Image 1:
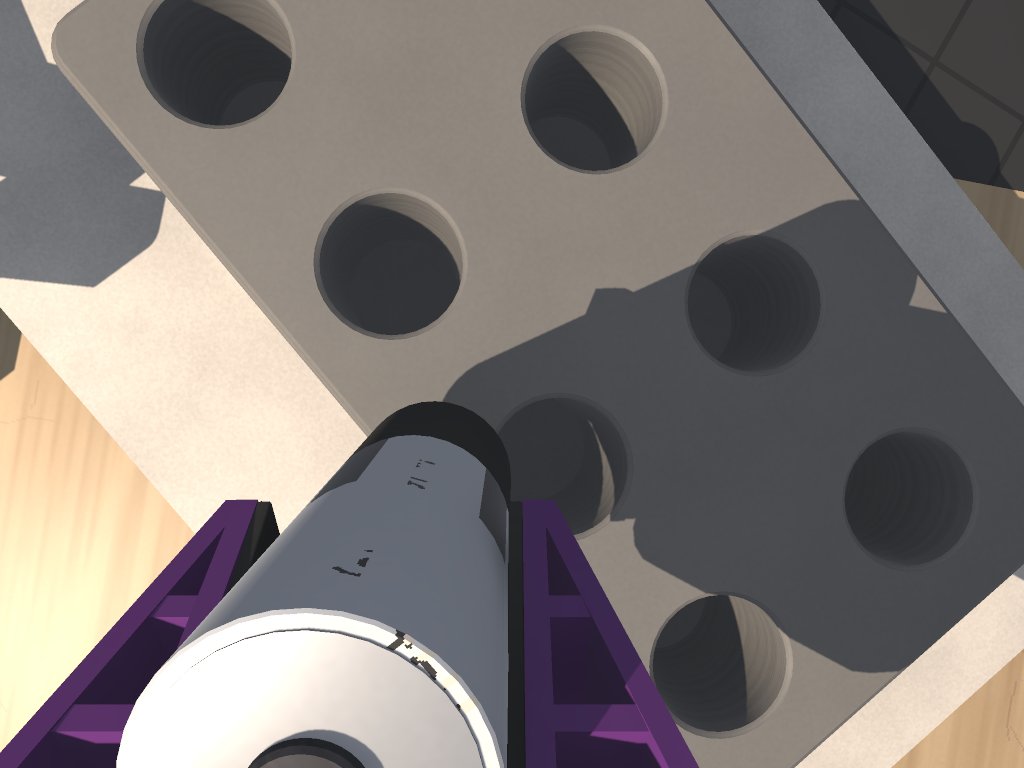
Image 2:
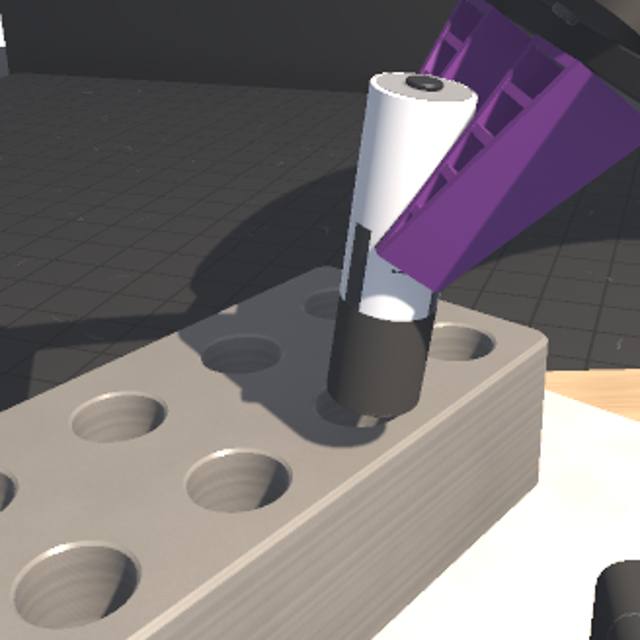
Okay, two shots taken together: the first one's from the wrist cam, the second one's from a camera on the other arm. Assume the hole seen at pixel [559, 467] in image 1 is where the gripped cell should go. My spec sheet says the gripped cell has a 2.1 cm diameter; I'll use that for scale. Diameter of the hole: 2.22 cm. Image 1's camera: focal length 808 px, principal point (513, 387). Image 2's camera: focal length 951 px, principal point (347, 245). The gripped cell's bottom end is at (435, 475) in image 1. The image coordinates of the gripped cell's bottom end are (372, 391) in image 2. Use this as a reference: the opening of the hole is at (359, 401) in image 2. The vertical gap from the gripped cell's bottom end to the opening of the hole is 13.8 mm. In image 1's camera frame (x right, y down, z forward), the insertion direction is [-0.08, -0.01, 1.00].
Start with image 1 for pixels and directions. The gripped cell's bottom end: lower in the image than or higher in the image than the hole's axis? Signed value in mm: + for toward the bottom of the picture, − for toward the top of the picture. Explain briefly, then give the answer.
Tip at (435, 475), hole at (559, 467)
Gap along the axis ≈ 13.8 mm
Pushed straight in, it lands at (436, 465)
Its miss has a component of 3.7 px toward the top of the picture
Scale that way ≈ 6.37 px/mm
Offset = 3.7 / 6.37 = 0.6 mm
Final answer: -0.6
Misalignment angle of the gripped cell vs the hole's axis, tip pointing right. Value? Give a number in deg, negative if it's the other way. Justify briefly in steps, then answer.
Tip at (435, 475)
50 mm back along its center line: (373, 633)
If it were straight, that would be at (426, 548)
The difference has a component of 53.5 px left
At about 13.0 px/mm, that's 53.5 / 13.0 = 4.1 mm
Its tail end leans asin(4.1 / 50) = 5° that way, so its tip points right
Final answer: 5
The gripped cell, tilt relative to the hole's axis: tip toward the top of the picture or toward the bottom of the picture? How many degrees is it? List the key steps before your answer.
Tip at (435, 475)
50 mm back along its center line: (373, 633)
If it were straight, that would be at (426, 548)
The difference has a component of 85.8 px toward the bottom of the picture
At about 12.88 px/mm, that's 85.8 / 12.88 = 6.7 mm
Its tail end leans asin(6.7 / 50) = 8° that way, so its tip points toward the top of the picture
Final answer: up, 8°
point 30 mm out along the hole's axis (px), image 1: (594, 493)
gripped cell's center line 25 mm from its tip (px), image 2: (389, 292)
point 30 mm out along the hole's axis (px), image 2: (357, 290)
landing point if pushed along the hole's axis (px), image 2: (373, 444)
